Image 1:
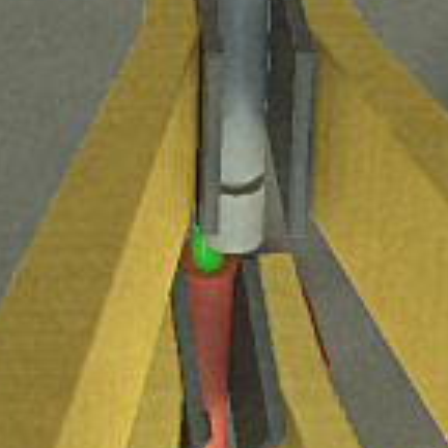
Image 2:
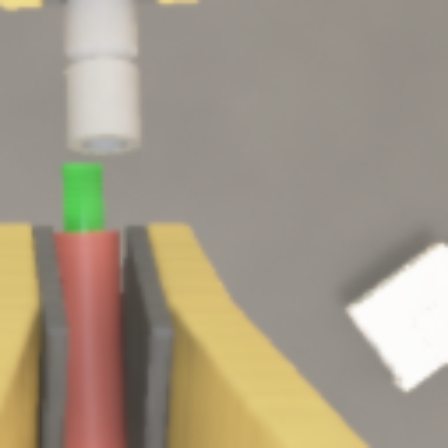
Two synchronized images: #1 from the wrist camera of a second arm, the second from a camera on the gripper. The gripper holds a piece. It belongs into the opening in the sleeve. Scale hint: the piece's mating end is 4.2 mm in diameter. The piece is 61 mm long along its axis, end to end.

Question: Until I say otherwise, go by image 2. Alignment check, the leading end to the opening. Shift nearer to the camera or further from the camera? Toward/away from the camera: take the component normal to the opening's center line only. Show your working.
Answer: Image 2: leading end at (81, 164), opening at (104, 144)
Image 1: leading end at (208, 218), opening at (232, 236)
Let g be the gap along the axis, d the offset away from image 2's camera, and s the offset to the right in image 2
s ≈ -2.4 mm
In image 2 it looks 2.0 mm out along the axis: 0.96 g + 0.27 d = 2.0
In image 1 it looks -2.1 mm out along the axis: 0.84 g - 0.53 d - 0.07 s = -2.1
Solving: g = 0.6 mm, d = 5.2 mm
Answer: nearer
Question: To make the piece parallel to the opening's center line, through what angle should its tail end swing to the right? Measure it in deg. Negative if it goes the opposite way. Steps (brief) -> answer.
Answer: Leading end at (81, 164)
20 mm back along its center line: (88, 357)
If it were straight, that would be at (86, 355)
The difference has a component of 1.6 px to the right
At about 9.76 px/mm, that's 1.6 / 9.76 = 0.2 mm
Its tail end leans asin(0.2 / 20) = 1° that way, so its leading end points to the left
Answer: -1
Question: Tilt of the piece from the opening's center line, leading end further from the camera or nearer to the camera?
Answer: nearer
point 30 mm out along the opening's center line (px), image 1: (227, 438)
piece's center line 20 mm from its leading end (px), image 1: (203, 325)
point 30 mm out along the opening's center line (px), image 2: (113, 444)
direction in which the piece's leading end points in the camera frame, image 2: [-0.02, -0.99, 0.14]
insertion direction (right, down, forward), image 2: [0.00, -0.93, 0.36]
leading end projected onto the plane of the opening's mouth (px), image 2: (81, 158)
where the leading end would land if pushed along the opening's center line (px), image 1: (208, 213)
